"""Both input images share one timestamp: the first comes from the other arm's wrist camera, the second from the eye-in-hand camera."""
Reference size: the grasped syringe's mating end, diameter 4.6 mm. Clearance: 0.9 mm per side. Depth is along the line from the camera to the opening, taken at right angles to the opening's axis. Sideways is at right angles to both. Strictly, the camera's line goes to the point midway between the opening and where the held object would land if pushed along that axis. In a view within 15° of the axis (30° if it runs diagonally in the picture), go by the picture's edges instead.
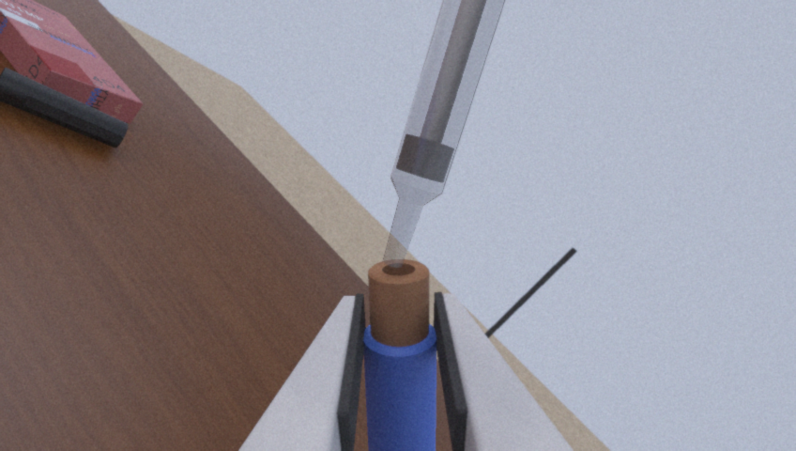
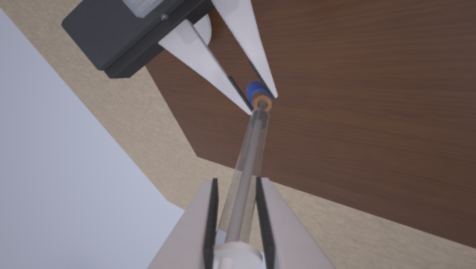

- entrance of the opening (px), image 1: [398, 269]
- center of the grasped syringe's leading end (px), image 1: [392, 263]
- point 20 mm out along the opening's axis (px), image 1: [396, 161]
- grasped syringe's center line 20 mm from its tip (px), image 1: [425, 156]
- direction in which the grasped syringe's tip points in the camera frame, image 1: [-0.29, 0.94, 0.20]
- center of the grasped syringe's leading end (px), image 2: [263, 102]
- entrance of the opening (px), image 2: [262, 105]
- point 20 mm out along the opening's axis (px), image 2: [267, 115]
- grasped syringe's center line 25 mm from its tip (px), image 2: [258, 125]
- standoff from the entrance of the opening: 1.8 mm
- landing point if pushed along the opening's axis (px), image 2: [262, 101]
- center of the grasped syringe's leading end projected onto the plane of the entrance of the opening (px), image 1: [392, 272]
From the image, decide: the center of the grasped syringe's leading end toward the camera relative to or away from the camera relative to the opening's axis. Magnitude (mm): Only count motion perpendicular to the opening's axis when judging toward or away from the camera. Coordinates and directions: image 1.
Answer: 1.6 mm toward
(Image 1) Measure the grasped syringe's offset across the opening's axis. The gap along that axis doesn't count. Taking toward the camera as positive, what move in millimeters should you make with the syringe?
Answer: -1.6 mm
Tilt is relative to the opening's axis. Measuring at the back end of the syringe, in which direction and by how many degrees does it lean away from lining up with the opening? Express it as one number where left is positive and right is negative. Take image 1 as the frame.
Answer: -17.8°
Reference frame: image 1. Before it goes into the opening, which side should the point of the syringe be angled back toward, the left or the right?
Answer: It should be angled back toward the right.
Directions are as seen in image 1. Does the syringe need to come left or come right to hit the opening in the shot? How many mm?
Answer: Right, 1.2 mm
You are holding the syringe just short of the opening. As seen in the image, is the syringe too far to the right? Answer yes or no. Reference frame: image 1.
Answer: No
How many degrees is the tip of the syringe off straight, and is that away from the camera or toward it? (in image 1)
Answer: 3.1°, toward the camera
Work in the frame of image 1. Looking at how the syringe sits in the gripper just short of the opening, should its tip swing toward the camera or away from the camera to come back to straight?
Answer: Its tip should swing 3.1° away from the camera.
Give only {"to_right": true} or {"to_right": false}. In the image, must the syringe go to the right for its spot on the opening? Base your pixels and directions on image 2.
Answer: {"to_right": false}
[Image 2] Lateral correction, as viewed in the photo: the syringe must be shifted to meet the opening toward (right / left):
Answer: Left
